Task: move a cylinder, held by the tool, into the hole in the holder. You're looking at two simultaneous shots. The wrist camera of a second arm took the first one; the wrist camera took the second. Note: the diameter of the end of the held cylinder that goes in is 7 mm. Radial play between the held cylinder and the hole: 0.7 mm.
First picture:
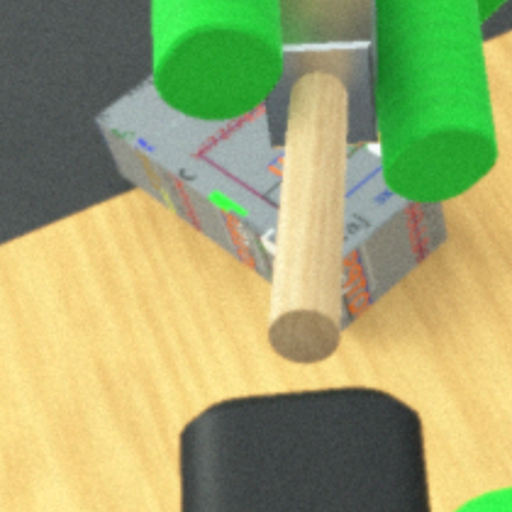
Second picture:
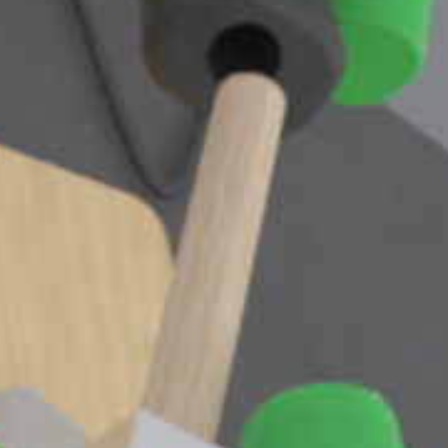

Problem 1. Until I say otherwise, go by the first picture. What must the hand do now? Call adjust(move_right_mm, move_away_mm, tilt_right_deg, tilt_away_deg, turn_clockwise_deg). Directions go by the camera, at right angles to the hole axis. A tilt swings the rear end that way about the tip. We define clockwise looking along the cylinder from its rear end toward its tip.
adjust(-0.1, -0.1, -5, -20, 0)
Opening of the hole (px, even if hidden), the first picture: (308, 419)
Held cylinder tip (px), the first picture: (303, 337)
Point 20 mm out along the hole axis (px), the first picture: (296, 239)
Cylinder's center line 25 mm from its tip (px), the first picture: (313, 188)
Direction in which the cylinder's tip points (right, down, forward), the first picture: [0.01, 0.76, -0.65]
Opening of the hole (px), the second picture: (244, 58)
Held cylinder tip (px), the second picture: (251, 100)
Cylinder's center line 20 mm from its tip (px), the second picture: (216, 249)
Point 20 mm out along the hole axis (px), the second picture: (263, 158)
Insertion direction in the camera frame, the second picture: [-0.08, -0.70, 0.71]
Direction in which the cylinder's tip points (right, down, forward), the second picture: [0.17, -0.84, 0.51]
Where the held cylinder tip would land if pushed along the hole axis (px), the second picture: (243, 58)
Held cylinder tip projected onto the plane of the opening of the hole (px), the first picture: (309, 420)
